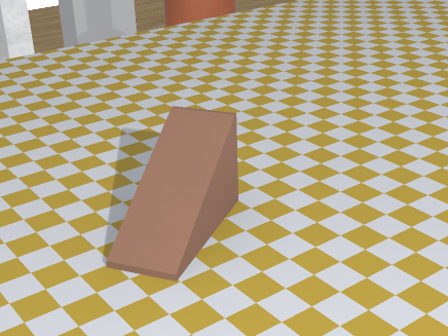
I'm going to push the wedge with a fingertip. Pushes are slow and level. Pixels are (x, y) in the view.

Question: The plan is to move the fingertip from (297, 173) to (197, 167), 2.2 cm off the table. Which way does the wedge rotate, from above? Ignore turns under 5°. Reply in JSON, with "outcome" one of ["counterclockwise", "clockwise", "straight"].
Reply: {"outcome": "counterclockwise"}
